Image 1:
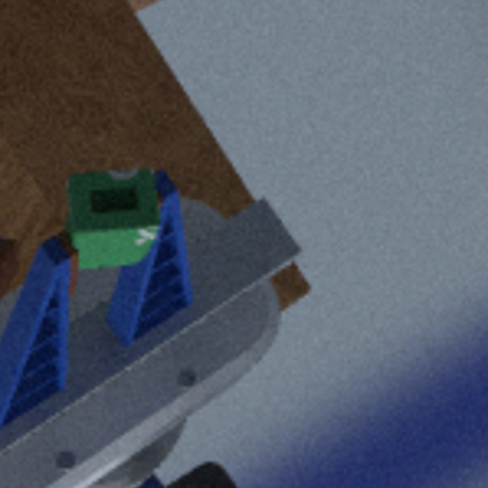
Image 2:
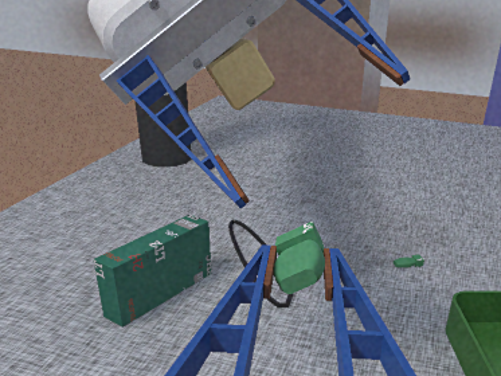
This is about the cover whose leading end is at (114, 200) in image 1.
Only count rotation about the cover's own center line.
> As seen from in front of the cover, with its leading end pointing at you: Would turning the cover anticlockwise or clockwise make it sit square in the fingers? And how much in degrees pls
28° anticlockwise
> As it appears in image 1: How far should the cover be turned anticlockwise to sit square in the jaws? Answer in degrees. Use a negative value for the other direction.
28
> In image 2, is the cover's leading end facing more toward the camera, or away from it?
away
